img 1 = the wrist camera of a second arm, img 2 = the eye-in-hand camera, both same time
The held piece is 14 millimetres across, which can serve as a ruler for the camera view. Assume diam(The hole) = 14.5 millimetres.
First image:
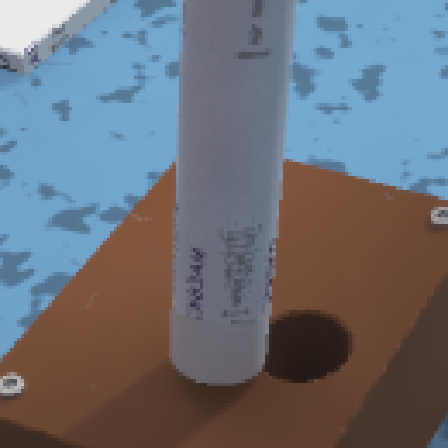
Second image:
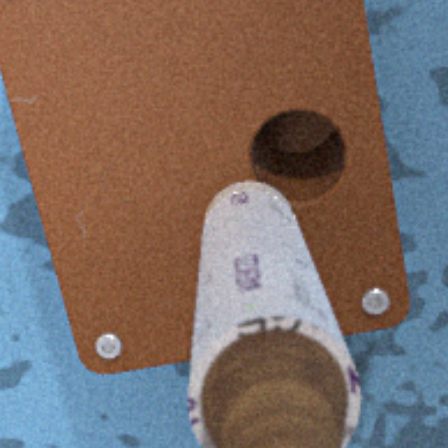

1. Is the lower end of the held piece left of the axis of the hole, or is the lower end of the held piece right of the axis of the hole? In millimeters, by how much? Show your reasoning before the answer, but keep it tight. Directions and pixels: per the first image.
Leading end at (217, 360), hole at (301, 344)
Gap along the axis ≈ 1.3 mm
Pushed straight in, it lands at (218, 366)
Its miss has a component of 85.2 px left
Scale that way ≈ 6.77 px/mm
Offset = 85.2 / 6.77 = 12.6 mm
Answer: Left, 12.6 mm
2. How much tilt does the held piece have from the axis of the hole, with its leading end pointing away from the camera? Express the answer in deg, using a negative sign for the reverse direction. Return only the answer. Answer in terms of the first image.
-6
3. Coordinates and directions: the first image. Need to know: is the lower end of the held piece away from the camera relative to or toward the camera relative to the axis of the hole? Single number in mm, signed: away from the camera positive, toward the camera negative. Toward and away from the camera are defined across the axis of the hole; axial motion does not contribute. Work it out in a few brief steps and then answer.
The first image: leading end at (217, 360), hole at (301, 344)
The second image: leading end at (249, 226), hole at (298, 158)
Let g be the gap along the axis, d the offset away from the first image's camera, and s the offset to the right in the first image
s ≈ -12.6 mm
In the first image it looks -1.1 mm out along the axis: 0.72 g + 0.69 d + 0.03 s = -1.1
In the second image it looks 9.9 mm out along the axis: 0.3 g - 0.73 d - 0.62 s = 9.9
Solving: g = 1.2 mm, d = -2.3 mm
Answer: -2.3
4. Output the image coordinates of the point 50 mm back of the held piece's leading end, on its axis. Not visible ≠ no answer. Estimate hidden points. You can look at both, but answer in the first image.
(237, 37)
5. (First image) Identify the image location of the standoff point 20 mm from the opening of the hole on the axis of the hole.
(292, 239)
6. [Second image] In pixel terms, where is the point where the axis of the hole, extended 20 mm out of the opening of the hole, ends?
(300, 202)
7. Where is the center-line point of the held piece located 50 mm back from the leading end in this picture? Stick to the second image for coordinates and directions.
(260, 301)
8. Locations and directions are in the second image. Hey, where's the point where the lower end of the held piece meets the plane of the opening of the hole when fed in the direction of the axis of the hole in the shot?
(249, 222)
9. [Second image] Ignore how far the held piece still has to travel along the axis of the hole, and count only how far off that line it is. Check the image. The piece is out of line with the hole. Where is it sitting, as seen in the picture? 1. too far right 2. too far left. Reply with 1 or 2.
2
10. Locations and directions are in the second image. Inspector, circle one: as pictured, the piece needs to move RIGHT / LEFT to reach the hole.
Right
